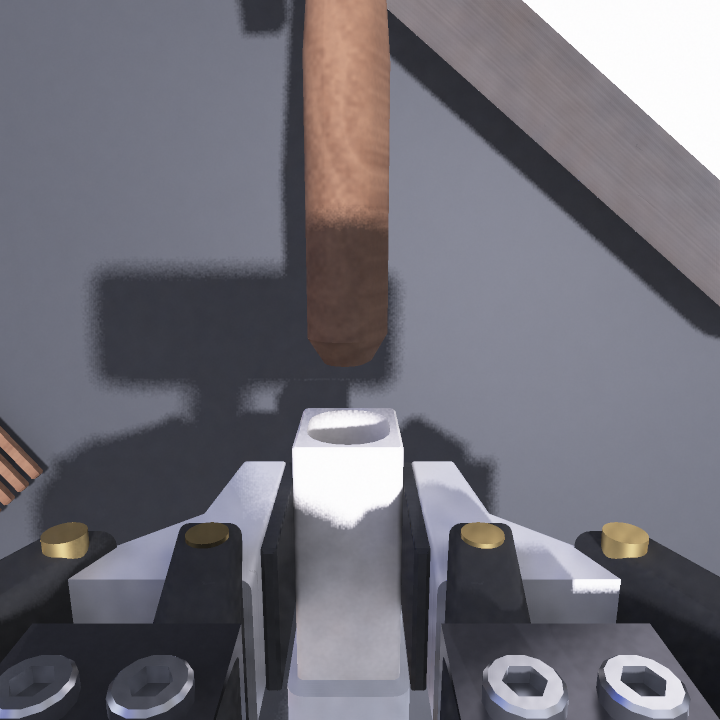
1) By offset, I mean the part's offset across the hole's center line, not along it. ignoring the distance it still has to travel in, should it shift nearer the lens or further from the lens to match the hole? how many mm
nearer the lens, 2 mm

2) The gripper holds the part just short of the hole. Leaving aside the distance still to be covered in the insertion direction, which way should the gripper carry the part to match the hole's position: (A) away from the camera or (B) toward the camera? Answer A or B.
B
